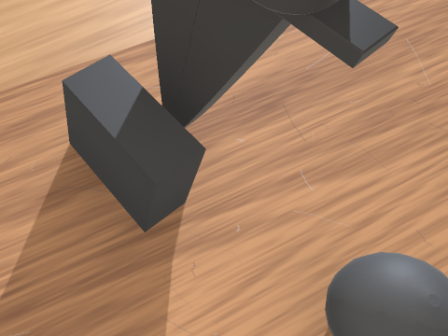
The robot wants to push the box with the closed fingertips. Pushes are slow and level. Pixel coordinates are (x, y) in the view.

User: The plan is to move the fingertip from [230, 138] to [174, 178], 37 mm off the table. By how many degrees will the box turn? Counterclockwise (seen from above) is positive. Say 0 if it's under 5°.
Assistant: -25

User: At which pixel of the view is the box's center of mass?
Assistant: [127, 145]
